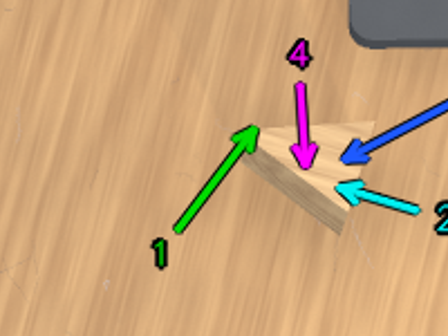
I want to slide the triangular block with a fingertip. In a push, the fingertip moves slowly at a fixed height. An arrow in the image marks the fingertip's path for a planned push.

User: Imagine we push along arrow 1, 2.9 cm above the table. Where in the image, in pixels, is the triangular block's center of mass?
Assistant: (317, 170)

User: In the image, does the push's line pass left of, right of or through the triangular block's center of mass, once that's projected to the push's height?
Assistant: Left of it

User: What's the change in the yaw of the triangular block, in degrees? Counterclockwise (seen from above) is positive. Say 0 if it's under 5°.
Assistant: -19
